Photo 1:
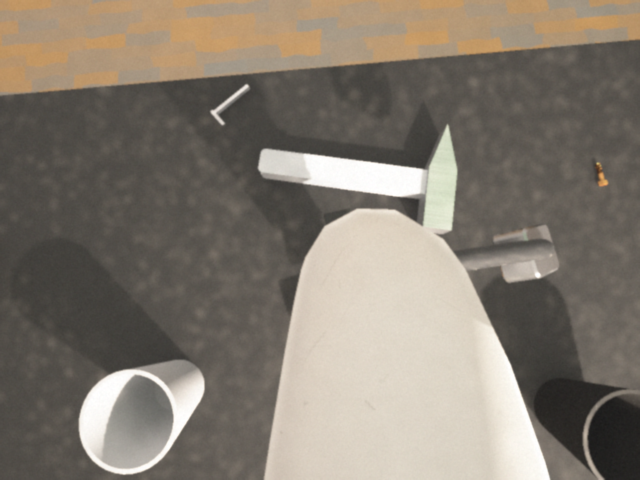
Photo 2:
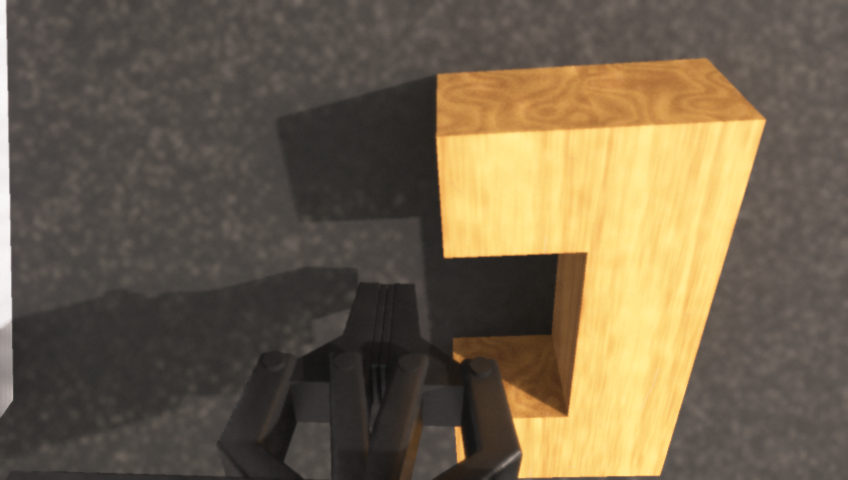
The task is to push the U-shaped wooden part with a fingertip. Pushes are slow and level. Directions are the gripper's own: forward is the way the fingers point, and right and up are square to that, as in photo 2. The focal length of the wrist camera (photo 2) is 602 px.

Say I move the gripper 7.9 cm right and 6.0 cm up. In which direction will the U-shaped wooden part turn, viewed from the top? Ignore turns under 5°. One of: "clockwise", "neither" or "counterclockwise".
clockwise

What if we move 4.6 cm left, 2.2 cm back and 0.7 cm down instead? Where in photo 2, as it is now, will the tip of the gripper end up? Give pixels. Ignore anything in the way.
(189, 383)

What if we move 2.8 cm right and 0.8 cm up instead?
(498, 285)

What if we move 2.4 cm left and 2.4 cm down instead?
(305, 362)
